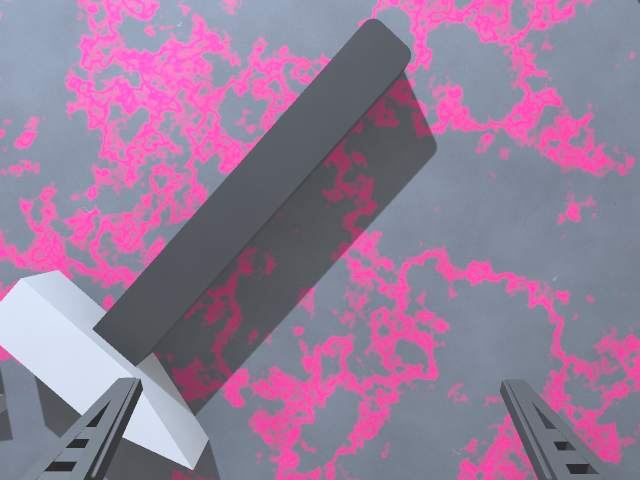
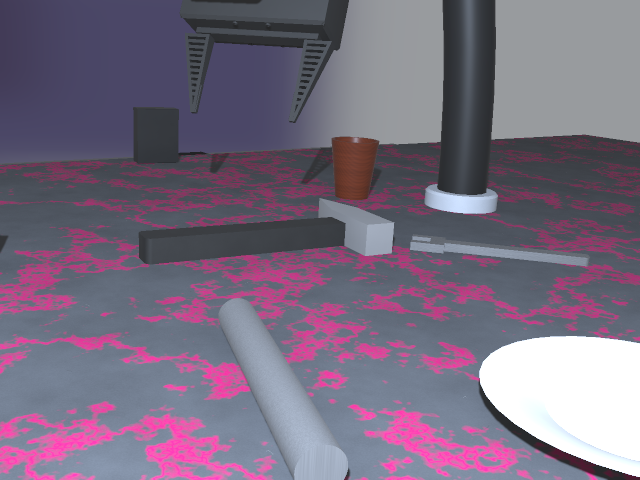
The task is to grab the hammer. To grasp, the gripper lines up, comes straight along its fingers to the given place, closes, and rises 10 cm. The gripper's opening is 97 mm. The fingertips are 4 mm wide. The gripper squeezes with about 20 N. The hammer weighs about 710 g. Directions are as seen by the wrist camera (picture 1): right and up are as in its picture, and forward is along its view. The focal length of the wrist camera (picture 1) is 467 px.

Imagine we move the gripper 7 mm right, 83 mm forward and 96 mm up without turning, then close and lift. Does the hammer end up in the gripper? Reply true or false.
false

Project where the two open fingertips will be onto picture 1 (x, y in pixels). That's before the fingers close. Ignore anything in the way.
(228, 112) and (445, 113)

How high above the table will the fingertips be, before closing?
27 mm

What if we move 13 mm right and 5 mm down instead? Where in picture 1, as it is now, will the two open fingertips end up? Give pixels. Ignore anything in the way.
(190, 402) and (548, 404)

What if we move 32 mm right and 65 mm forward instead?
(279, 334) and (517, 336)

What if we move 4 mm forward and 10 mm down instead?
(148, 415) and (494, 416)

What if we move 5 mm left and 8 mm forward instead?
(135, 375) and (474, 376)
